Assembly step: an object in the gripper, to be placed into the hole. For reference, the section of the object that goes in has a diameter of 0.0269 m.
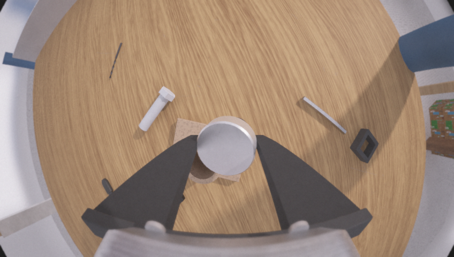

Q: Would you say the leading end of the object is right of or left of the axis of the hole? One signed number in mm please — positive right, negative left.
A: 31.3

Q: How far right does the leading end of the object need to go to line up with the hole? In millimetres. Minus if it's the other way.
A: -31.3

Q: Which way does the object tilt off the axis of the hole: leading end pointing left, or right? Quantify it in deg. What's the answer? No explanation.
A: Right, 8 degrees

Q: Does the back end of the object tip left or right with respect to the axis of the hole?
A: Left

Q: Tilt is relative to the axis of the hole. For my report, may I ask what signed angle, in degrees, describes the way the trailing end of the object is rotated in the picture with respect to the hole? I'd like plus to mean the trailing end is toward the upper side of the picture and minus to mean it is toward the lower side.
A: -17°

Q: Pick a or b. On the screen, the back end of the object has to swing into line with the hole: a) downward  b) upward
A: b

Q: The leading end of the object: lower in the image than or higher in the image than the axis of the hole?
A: Higher

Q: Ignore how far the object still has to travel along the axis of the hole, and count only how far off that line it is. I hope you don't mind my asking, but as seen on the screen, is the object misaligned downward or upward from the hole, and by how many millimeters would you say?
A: Upward, 32.3 mm

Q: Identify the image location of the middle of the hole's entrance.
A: [201, 165]

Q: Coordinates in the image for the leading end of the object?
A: [235, 130]

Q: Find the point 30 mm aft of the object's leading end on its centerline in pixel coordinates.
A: [227, 146]

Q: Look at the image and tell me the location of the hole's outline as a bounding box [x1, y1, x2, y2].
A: [187, 150, 216, 179]

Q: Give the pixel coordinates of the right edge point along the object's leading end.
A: [249, 130]

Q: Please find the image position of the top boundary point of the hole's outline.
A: [200, 150]

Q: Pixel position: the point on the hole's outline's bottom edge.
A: [201, 179]

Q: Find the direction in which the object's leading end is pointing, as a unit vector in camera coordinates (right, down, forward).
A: [0.24, -0.33, 0.91]

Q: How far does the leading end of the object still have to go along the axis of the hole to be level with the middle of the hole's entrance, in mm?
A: 5.3 mm

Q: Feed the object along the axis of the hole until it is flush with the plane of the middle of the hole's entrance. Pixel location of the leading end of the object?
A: [236, 129]
